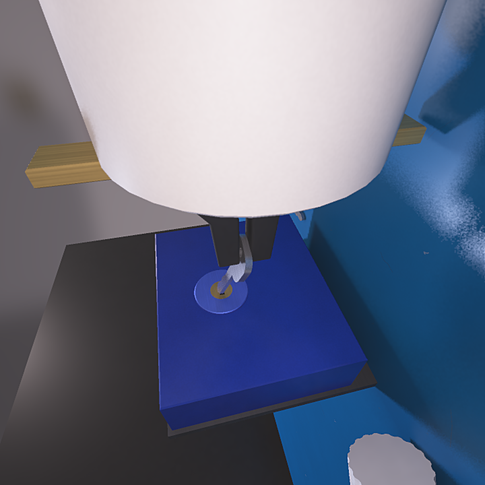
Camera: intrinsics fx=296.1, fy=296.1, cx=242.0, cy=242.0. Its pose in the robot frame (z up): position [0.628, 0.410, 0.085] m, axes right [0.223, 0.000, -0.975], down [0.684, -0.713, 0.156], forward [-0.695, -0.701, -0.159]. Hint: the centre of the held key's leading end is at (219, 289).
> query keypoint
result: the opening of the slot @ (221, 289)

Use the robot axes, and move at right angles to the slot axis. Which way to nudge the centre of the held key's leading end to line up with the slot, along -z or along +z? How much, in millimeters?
1.4 mm -z
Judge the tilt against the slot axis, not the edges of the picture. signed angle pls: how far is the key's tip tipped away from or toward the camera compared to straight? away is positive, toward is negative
+16.2°
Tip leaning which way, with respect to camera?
Away from the camera.
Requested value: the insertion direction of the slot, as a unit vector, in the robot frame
[0.00, -1.00, 0.00]
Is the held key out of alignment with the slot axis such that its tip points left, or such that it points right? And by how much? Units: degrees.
15.9° left
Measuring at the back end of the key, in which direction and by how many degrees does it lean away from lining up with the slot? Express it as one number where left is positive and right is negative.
-15.9°
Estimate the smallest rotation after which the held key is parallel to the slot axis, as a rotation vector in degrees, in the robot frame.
[14, 0, 17]
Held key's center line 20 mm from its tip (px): (229, 274)
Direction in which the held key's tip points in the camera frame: [-0.30, 0.50, 0.81]
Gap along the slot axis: 2.9 mm
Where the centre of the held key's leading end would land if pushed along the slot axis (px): (219, 293)
